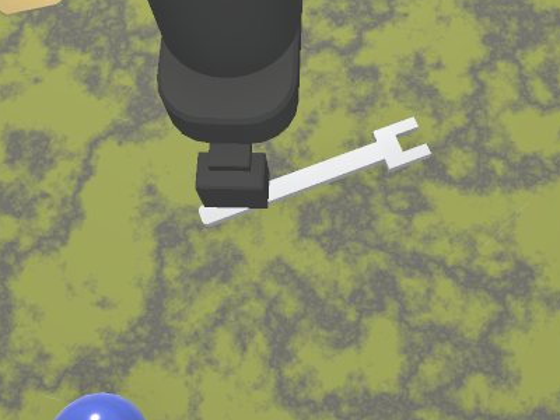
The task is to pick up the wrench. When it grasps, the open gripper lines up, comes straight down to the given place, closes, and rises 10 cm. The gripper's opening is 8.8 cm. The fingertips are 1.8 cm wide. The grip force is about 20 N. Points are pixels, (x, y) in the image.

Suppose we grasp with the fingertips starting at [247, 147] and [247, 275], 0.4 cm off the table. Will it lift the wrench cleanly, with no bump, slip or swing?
Yes
